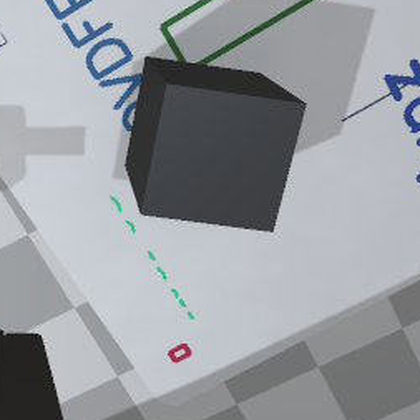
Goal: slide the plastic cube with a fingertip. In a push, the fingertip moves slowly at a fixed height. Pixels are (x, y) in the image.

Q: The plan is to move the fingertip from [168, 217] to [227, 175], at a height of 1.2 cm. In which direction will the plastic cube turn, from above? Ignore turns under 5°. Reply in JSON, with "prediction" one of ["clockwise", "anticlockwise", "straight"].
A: {"prediction": "anticlockwise"}
